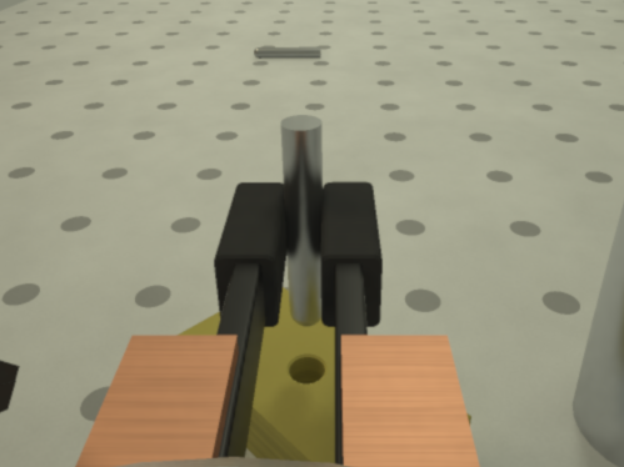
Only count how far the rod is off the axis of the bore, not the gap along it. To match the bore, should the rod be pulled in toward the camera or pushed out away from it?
Pulled in

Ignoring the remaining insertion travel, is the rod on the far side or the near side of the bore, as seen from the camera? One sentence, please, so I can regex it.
It is on the far side.
